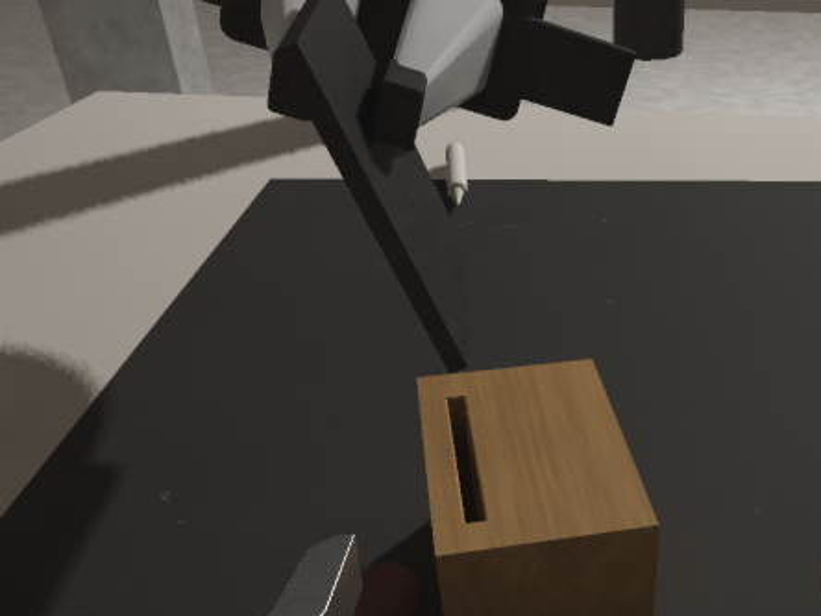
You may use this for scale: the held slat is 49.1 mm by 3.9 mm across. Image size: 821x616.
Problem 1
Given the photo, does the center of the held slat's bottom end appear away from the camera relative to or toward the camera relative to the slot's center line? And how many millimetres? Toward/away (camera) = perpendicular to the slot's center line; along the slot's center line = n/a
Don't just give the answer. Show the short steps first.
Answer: Bottom at x=460, y=309, slot at x=464, y=453
Gap along the axis ≈ 37.1 mm
Pushed straight in, it lands at x=472, y=445
Its miss has a component of 7.4 px away from the camera
Scale that way ≈ 2.46 px/mm
Offset = 7.4 / 2.46 = 3.0 mm
So: away, 3.0 mm

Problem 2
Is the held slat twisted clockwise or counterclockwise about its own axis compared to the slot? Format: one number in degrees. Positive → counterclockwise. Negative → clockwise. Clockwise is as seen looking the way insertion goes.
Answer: -6

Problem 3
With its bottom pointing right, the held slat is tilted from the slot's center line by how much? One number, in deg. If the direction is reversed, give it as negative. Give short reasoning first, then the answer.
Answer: Bottom at x=460, y=309
50 mm back along its center line: x=349, y=90
If it were straight, that would be at x=437, y=70
The difference has a component of 90.7 px left
At about 5.46 px/mm, that's 90.7 / 5.46 = 16.6 mm
Its upper end leans asin(16.6 / 50) = 19° that way, so its bottom points right
So: 19
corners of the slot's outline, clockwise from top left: x=446, y=398, x=463, y=396, x=485, y=519, x=465, y=522
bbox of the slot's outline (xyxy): [446, 396, 485, 522]
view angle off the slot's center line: 53°
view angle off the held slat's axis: 63°
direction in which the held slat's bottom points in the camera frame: [0.32, 0.72, 0.61]
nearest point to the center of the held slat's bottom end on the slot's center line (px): x=450, y=316
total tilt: 19°
